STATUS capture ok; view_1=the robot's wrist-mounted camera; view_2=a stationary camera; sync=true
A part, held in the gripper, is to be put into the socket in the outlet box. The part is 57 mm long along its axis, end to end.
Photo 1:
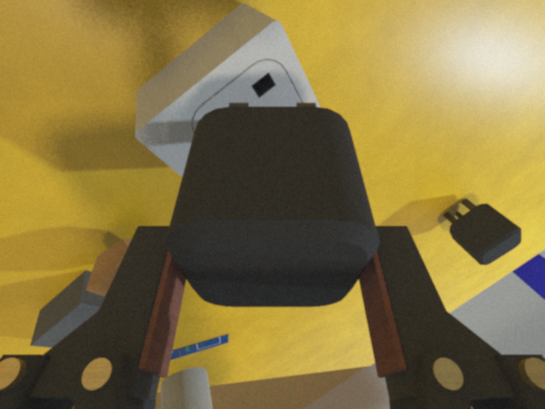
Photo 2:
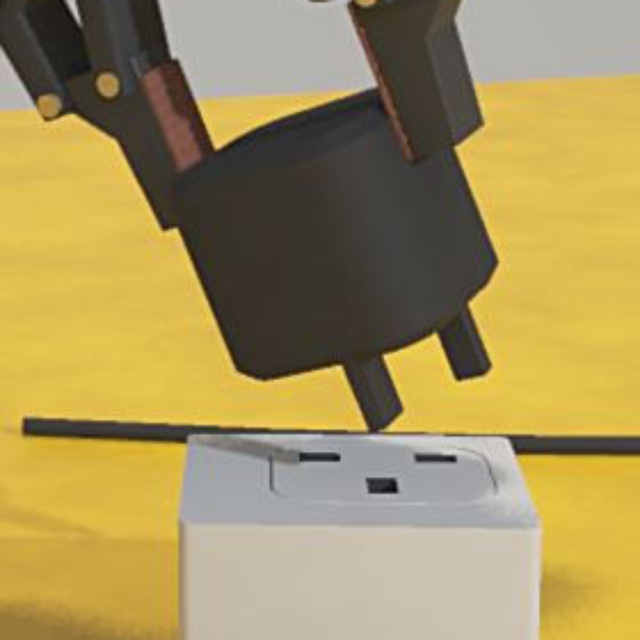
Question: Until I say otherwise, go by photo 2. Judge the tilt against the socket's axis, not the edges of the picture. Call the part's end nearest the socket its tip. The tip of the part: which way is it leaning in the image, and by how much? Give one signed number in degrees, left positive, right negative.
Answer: -21°
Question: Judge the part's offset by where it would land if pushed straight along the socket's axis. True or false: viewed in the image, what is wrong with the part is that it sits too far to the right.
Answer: True
